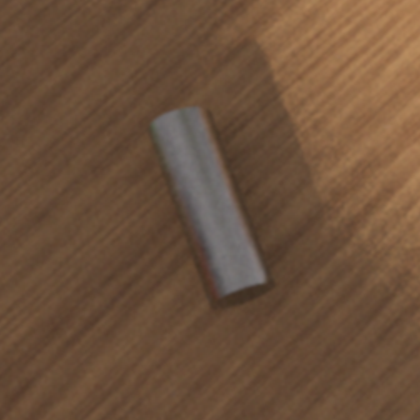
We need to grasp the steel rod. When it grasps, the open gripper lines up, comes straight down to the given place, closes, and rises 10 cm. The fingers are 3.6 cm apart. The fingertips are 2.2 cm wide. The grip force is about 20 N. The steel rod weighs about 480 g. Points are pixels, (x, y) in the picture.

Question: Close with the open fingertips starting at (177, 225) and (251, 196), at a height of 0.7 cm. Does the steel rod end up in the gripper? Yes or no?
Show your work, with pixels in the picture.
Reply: Way in: clear.
The fingers overlap it by 2.3 cm from their tips.
Width at the pads: 2.9 cm
Once gripped, the pads press on it head-on.
Weight: about 480 g
Center of mass: (211, 207), 0.1 cm horizontally from the middle of where it's gripped
The pads can hold that.
Answer: Yes
